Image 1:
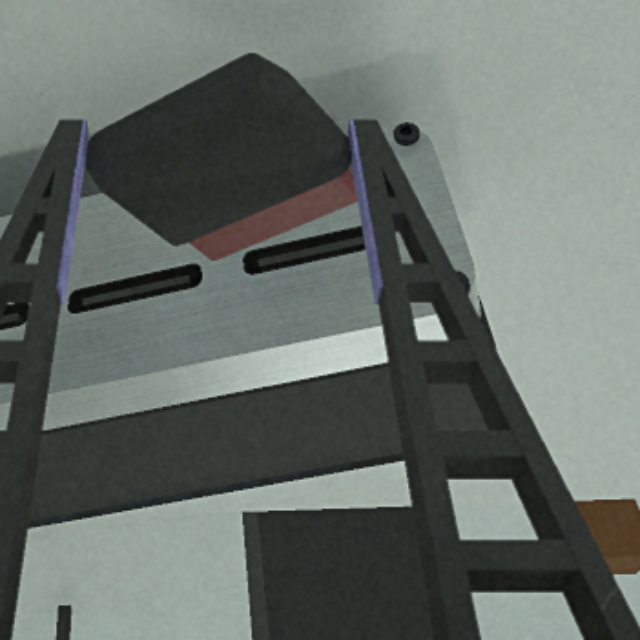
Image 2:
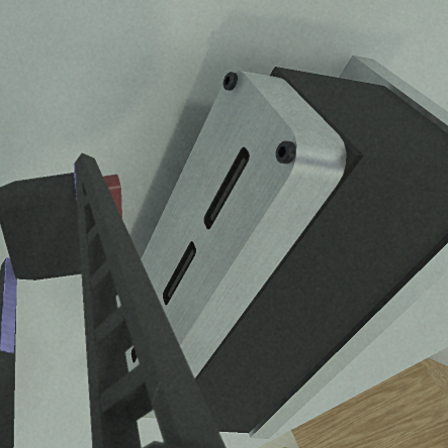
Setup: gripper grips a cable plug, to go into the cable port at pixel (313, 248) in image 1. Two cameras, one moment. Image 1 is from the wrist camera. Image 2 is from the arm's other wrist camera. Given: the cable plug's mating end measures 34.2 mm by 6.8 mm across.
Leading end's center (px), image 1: (283, 217)
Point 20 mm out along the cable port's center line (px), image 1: (295, 196)
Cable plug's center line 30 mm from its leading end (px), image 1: (186, 129)
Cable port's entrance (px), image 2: (225, 190)
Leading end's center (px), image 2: (120, 220)
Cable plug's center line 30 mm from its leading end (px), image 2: (22, 234)
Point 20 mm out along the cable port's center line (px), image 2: (171, 183)
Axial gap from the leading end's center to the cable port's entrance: 42.3 mm
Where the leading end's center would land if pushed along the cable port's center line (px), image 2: (249, 235)
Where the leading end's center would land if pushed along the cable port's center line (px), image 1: (327, 334)

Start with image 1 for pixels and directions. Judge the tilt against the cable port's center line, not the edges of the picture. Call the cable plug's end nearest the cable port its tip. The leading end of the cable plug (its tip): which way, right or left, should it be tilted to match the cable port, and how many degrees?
Left, 19°

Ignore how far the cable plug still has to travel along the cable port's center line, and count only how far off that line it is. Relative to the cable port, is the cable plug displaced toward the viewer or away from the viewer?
Toward the viewer

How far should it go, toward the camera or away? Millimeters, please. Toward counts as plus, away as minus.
-22.4 mm

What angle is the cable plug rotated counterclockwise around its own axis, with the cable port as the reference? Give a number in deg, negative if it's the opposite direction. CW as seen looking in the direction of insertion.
-3

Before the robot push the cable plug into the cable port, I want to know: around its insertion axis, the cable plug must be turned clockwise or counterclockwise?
Counterclockwise
